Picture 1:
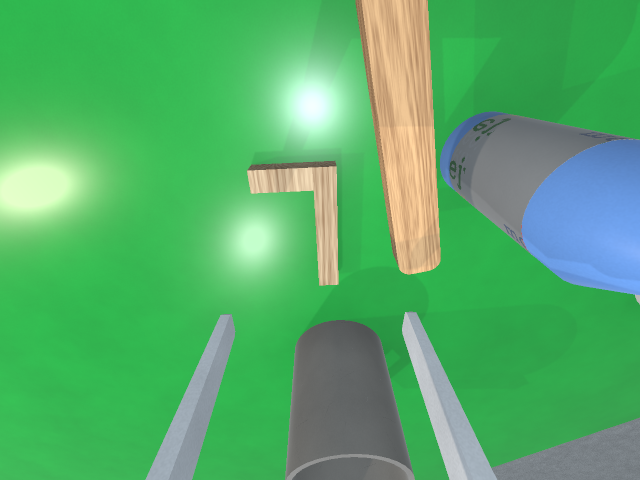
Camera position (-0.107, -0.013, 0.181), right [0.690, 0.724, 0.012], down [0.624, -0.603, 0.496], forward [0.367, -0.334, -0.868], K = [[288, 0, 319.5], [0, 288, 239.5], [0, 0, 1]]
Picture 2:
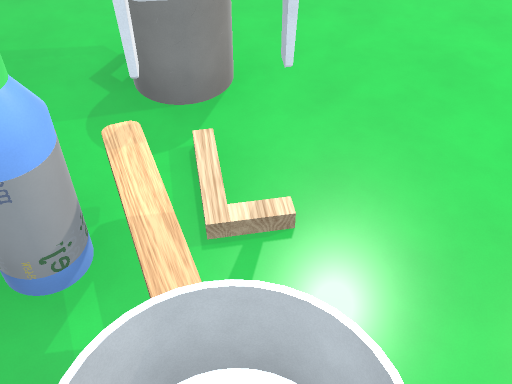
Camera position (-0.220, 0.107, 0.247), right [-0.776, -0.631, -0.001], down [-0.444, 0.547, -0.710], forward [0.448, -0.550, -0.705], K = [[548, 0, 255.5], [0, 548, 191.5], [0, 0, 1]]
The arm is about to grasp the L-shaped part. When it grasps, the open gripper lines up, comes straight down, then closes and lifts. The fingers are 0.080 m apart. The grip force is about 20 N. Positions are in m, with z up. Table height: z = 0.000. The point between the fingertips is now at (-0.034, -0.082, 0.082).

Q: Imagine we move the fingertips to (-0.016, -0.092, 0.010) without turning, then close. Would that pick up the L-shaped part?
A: Yes

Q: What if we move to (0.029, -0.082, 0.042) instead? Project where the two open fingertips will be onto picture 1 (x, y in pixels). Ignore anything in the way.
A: (323, 327) and (442, 326)

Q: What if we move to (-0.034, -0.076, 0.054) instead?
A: (254, 278) and (399, 276)

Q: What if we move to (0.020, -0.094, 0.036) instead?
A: (301, 322) and (417, 320)

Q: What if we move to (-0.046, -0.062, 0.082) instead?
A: (241, 284) and (426, 282)

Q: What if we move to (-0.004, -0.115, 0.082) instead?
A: (239, 381) and (385, 379)

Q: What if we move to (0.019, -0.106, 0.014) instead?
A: (291, 308) and (395, 307)

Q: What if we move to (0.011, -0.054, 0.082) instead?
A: (341, 341) and (502, 338)

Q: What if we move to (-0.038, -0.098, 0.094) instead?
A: (198, 356) and (377, 353)
